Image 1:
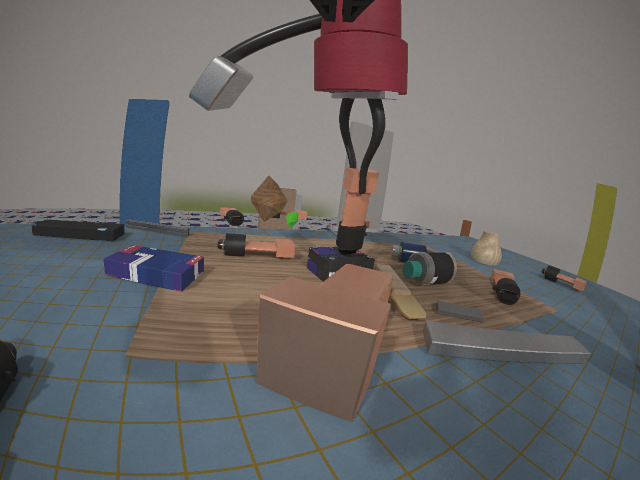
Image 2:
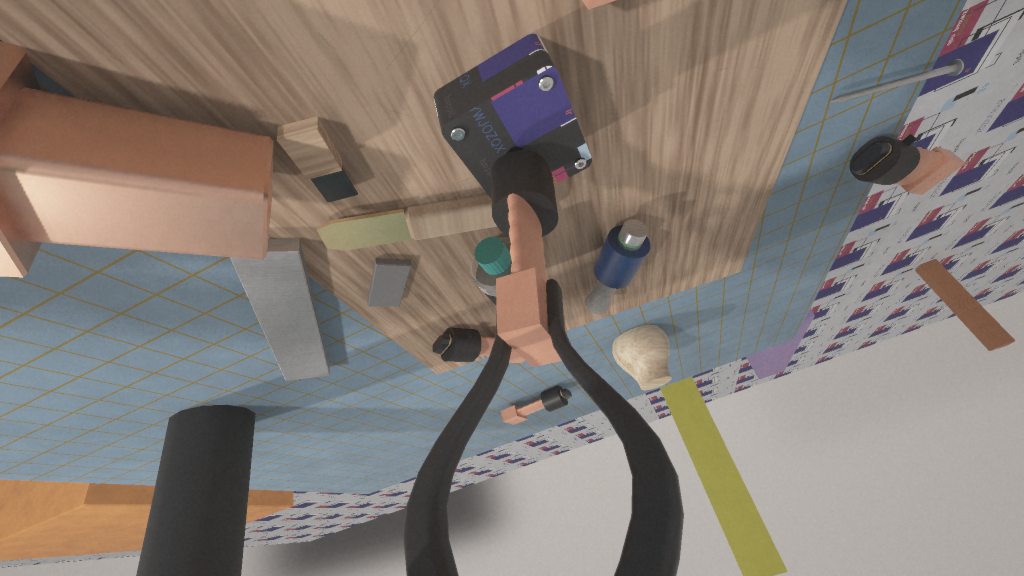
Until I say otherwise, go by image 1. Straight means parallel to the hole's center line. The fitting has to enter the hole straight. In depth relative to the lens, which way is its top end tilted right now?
Toward the lens

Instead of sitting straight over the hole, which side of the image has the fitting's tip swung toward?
Left

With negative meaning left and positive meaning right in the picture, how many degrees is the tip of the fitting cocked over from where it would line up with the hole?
-2°

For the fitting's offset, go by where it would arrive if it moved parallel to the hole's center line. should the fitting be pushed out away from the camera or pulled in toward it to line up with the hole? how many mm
pushed out away from the camera, 1 mm

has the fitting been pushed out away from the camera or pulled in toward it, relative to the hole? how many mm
pulled in toward the camera, 1 mm

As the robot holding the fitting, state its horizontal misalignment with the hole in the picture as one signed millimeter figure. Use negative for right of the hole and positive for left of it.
+6 mm

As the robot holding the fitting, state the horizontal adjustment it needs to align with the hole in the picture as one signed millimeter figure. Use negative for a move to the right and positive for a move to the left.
-6 mm
